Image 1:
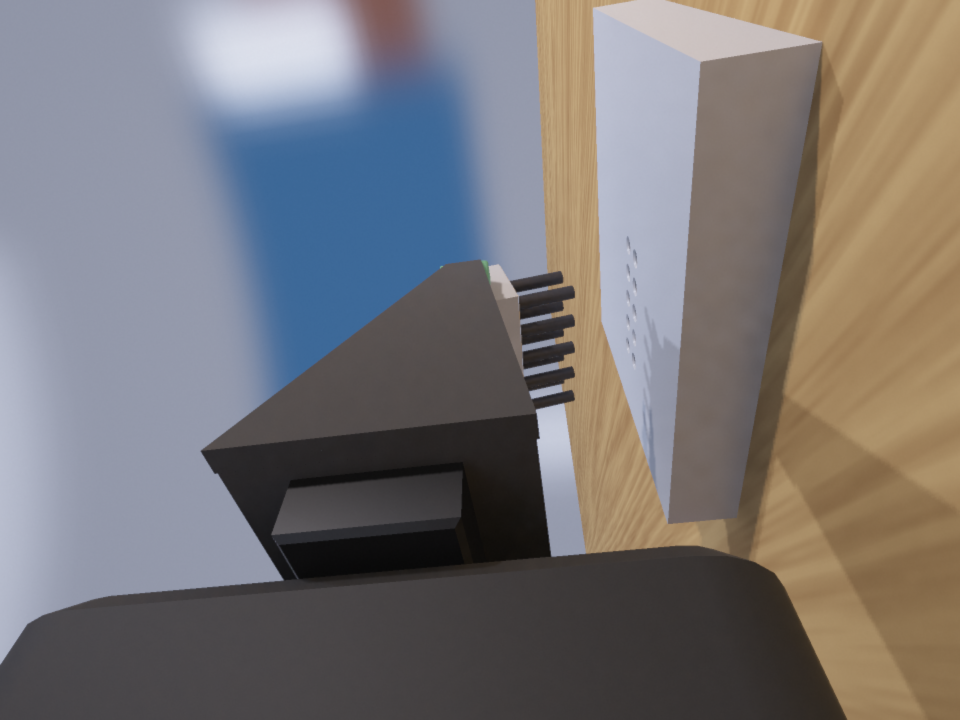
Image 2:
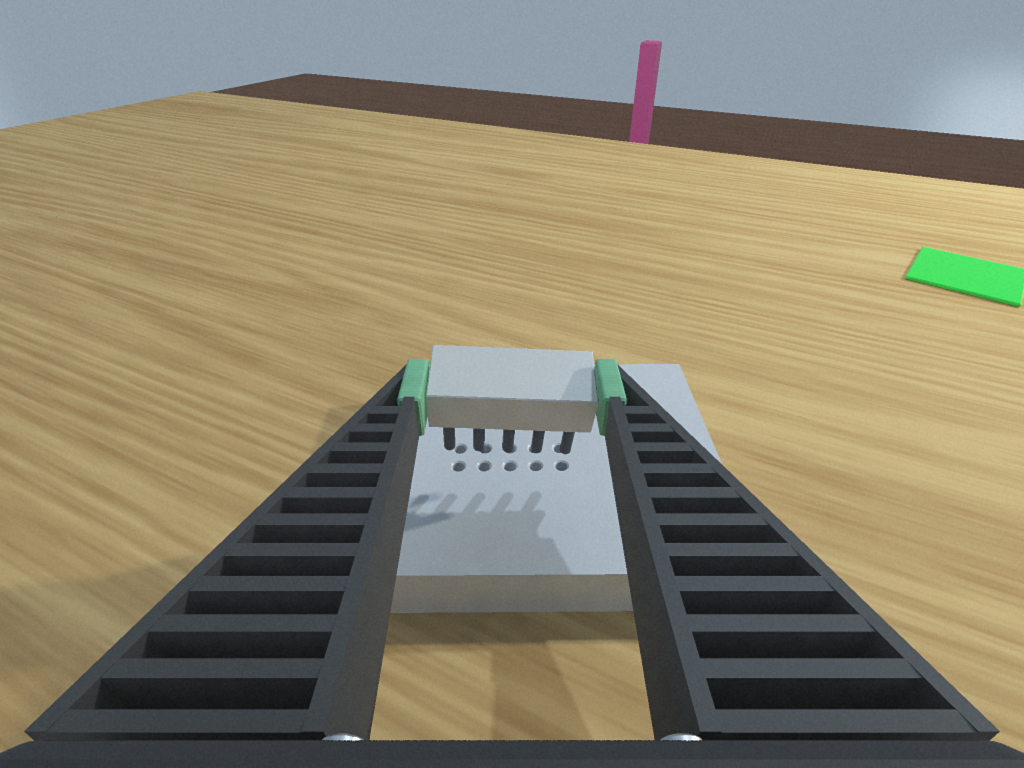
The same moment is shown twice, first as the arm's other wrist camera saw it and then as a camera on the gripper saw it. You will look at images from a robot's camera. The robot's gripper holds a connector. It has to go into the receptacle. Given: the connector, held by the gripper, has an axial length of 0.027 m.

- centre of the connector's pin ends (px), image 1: [567, 338]
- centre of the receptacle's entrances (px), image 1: [631, 305]
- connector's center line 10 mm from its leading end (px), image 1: [530, 346]
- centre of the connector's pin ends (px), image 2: [507, 435]
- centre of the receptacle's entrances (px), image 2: [509, 456]
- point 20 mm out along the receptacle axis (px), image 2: [509, 407]
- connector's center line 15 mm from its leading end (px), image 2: [510, 402]
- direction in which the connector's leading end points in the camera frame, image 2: [-0.05, 0.65, 0.76]
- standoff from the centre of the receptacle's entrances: 18.8 mm
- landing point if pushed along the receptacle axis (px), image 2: [508, 482]
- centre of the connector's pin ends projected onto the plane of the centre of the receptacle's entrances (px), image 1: [640, 329]

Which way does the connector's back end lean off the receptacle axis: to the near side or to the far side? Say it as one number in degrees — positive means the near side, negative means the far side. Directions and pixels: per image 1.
12.7

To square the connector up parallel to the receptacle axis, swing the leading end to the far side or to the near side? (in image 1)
near side

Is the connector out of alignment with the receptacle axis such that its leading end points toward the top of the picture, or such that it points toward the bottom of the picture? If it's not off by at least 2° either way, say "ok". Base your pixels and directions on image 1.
up

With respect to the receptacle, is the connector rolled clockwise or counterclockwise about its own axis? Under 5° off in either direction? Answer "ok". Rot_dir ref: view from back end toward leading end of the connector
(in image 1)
ok

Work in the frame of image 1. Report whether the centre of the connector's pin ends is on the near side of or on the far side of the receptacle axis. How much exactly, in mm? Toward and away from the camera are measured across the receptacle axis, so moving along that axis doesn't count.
9.1 mm to the near side

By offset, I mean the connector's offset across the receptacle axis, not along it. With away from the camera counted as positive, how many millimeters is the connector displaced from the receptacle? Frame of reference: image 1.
-9.1 mm
